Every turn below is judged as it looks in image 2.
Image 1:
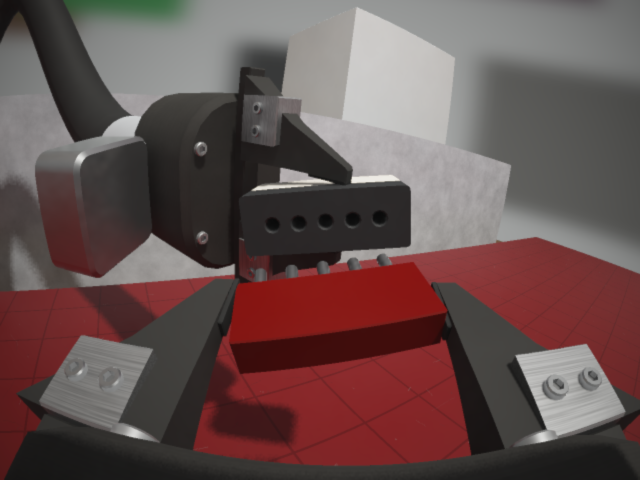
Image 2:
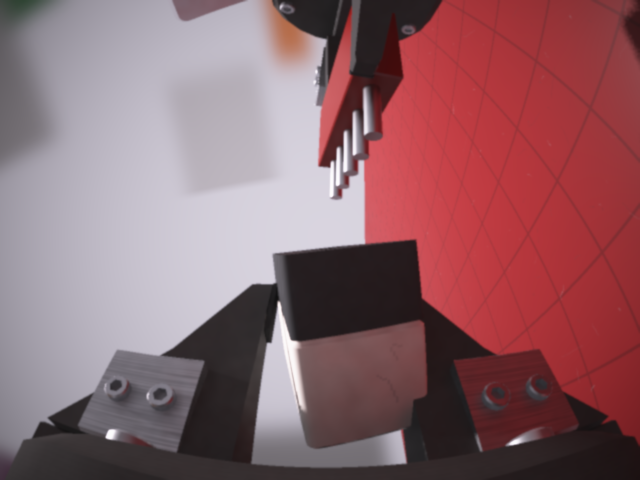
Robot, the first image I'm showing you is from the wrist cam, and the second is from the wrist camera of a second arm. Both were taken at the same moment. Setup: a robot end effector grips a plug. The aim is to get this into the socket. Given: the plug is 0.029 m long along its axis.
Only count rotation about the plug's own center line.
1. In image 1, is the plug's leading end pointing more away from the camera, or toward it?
Away

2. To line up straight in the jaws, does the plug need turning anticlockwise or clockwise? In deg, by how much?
Anticlockwise, 3 deg

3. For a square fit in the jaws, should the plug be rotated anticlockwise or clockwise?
Anticlockwise
